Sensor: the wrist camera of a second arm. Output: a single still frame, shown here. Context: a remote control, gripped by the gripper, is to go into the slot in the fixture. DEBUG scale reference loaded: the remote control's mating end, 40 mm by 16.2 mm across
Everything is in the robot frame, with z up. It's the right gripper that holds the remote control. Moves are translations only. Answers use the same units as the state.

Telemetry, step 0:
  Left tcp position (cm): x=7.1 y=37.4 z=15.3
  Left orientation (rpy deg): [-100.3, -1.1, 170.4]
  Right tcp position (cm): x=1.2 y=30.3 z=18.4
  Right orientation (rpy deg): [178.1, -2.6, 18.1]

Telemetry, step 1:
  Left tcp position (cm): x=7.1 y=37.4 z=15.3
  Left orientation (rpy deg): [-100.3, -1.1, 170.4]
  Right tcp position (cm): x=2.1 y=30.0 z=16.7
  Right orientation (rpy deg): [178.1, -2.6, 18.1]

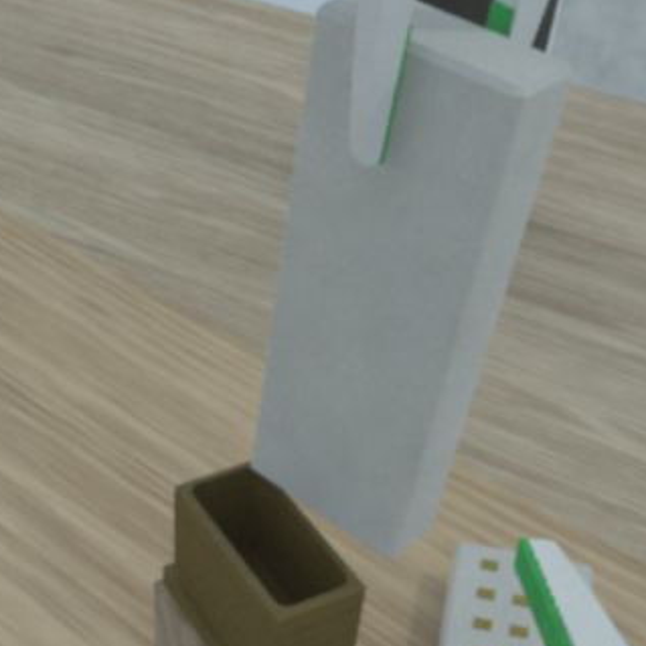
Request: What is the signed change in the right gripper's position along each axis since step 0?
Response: x=0.9 y=-0.3 z=-1.7
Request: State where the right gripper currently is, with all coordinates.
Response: x=2.1 y=30.0 z=16.7
